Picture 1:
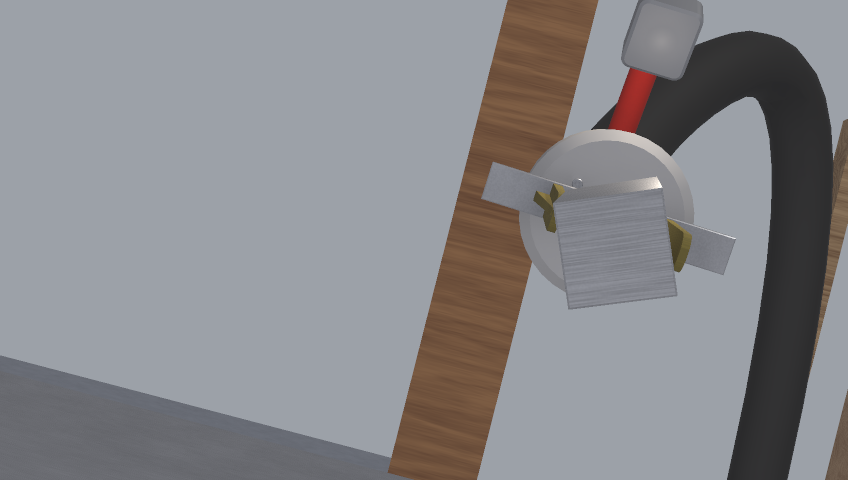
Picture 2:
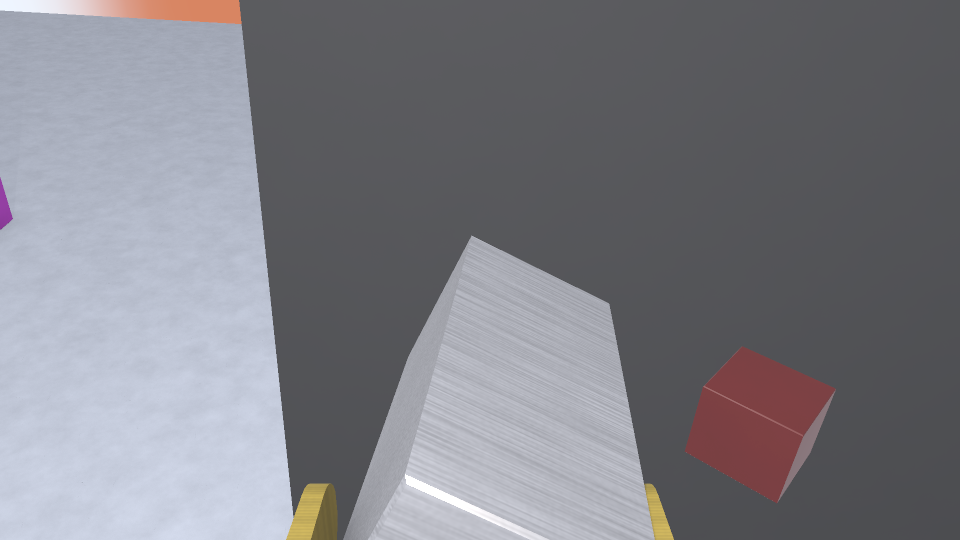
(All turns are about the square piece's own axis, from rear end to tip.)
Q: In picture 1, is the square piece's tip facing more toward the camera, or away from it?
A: toward
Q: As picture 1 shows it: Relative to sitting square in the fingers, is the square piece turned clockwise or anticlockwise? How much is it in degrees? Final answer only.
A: anticlockwise, 26.2 degrees
